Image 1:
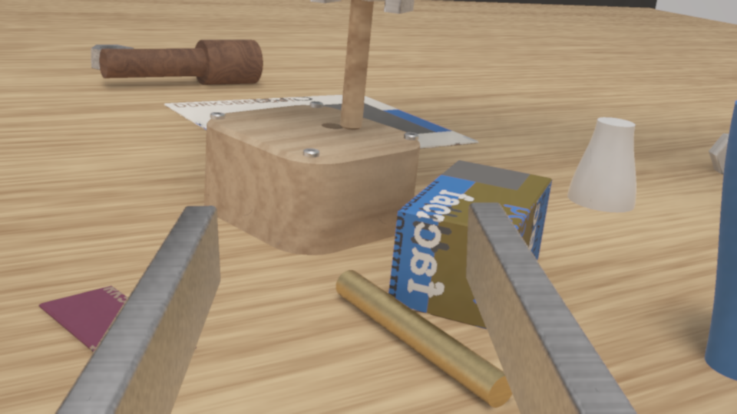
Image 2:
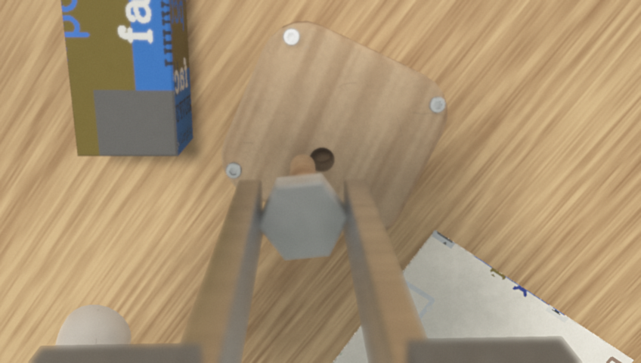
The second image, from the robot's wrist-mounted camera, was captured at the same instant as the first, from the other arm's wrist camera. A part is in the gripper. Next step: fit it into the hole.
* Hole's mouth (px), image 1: x=332, y=126
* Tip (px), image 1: x=350, y=127
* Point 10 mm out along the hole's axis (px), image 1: x=335, y=93
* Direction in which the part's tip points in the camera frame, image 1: [-0.10, 0.94, 0.33]
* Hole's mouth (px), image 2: x=321, y=159
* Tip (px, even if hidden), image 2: x=302, y=165
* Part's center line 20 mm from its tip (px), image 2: x=302, y=186
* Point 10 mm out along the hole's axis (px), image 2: x=323, y=169
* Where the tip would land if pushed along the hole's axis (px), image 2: x=302, y=165
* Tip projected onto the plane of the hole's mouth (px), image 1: x=350, y=128
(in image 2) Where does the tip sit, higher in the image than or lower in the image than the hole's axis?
Lower
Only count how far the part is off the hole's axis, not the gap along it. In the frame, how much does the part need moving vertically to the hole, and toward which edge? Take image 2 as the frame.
2 mm, toward the top edge
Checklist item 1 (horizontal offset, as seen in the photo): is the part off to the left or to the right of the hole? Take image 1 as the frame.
Right
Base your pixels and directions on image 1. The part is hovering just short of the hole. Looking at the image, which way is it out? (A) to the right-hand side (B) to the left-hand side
A
